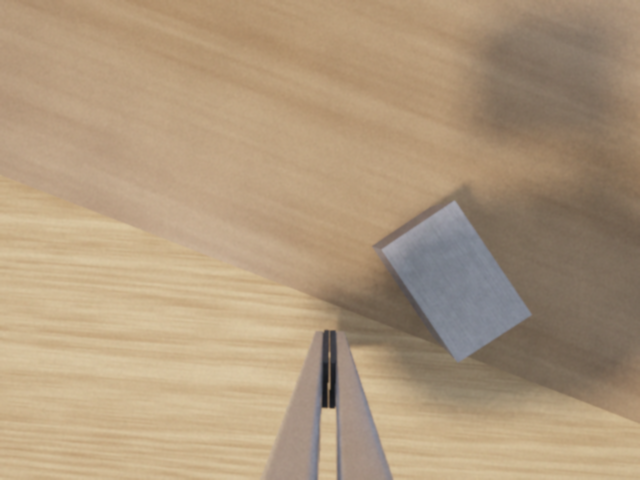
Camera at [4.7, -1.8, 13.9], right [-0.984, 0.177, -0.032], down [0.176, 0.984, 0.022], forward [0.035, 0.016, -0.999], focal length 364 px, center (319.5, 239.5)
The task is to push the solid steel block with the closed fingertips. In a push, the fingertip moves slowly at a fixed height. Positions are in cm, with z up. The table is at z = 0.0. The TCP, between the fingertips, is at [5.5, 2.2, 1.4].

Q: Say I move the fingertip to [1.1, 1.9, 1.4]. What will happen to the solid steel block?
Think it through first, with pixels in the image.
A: The push goes from [329, 350] to [452, 321].
In the image, it goes mostly right.
The center of mass is at [442, 276].
The push's line passes below the center of mass.
Pushing right, below the center of mass, turns it counterclockwise.
Answer: It slides, and turns counterclockwise by about 30° (seen from above).
